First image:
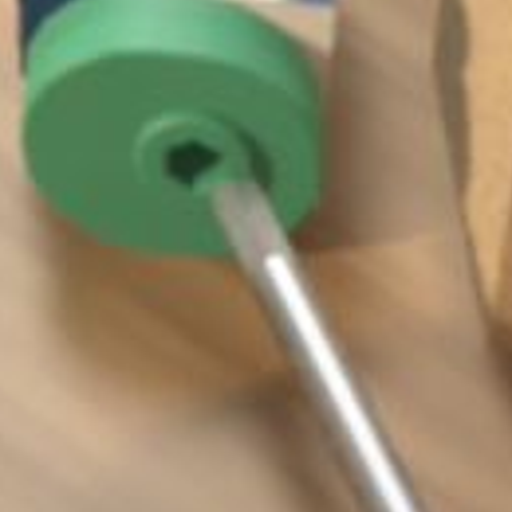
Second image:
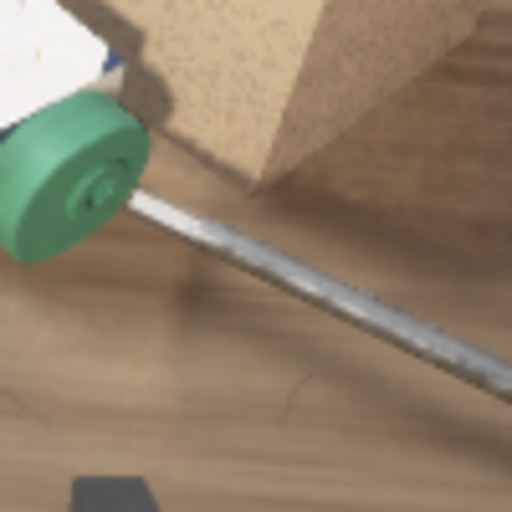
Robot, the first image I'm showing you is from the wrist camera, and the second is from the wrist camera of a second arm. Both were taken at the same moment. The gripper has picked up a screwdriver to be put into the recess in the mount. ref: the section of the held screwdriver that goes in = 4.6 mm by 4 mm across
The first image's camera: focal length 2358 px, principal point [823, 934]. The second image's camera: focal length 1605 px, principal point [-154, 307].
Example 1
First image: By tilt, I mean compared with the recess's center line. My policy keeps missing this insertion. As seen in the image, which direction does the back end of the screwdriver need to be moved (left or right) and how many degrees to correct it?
Left, 20.2 degrees
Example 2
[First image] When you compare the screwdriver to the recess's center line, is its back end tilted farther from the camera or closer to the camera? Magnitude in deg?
Farther, 1.2 deg
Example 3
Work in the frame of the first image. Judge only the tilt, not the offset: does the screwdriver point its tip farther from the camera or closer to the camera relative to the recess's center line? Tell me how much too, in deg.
Closer, 1.2 deg
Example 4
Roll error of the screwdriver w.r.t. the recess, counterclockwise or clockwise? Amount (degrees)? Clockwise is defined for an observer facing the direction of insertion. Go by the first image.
Counterclockwise, 13.8 deg
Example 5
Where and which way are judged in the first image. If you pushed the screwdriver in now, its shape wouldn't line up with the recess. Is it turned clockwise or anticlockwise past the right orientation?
It's turned anticlockwise past it.
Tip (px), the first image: [234, 195]
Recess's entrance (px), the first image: [195, 166]
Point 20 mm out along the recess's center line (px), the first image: [190, 332]
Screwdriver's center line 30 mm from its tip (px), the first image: [364, 452]
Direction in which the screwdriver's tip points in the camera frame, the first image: [-0.44, -0.81, 0.39]
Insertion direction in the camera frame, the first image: [-0.12, -0.84, 0.52]
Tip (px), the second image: [133, 197]
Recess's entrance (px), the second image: [99, 193]
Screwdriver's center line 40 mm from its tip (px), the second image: [415, 336]
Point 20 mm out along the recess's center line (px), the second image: [205, 289]
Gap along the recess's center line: 0.30 cm
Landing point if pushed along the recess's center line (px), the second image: [117, 183]
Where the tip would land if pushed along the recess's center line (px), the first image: [234, 171]
